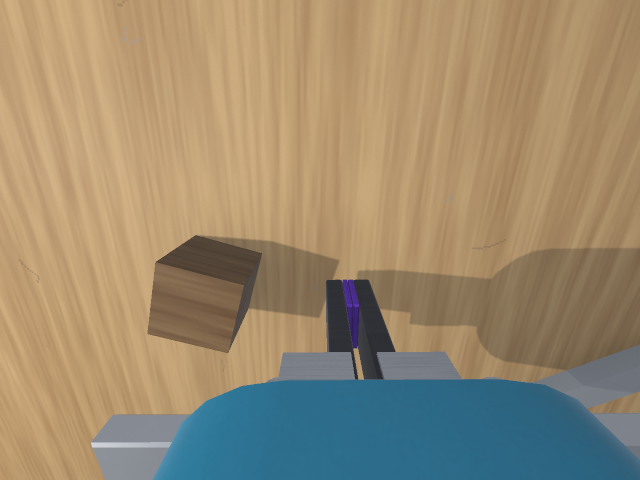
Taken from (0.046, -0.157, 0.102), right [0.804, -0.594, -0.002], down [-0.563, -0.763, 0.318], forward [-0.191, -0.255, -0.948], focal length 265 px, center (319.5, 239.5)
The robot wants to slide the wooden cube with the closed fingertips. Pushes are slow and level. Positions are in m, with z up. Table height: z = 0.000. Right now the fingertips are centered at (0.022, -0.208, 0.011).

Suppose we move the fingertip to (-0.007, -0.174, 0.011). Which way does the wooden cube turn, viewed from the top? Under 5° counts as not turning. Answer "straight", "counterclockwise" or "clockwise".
counterclockwise

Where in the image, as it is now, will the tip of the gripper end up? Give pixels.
(234, 275)

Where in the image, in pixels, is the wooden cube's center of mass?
(210, 289)

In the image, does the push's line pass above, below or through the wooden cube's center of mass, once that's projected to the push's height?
Above it

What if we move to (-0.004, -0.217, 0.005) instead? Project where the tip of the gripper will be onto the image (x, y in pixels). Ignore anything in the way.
(309, 338)
